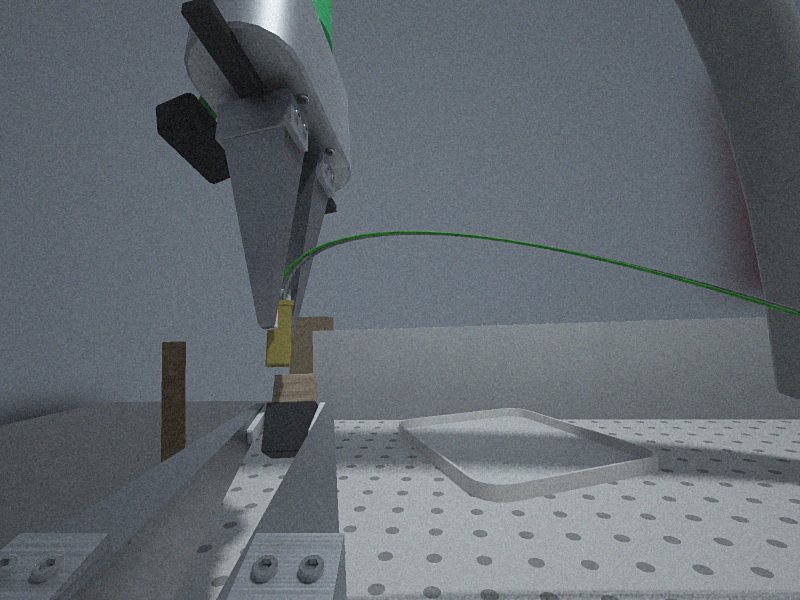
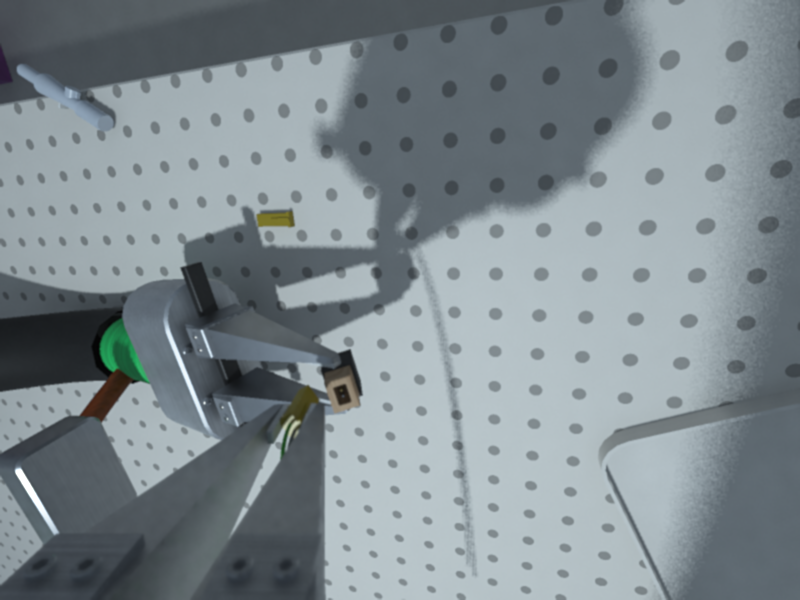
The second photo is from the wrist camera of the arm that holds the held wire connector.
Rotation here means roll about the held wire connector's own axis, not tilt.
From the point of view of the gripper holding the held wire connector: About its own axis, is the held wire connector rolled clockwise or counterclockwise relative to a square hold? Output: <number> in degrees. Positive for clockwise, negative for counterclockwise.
-31.6

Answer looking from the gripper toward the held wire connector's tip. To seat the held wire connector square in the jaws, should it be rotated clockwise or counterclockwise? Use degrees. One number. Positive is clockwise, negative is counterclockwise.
31.6

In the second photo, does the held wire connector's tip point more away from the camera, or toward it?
away

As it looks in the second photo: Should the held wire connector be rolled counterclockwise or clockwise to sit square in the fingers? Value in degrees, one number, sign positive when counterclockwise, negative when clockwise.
-31.6
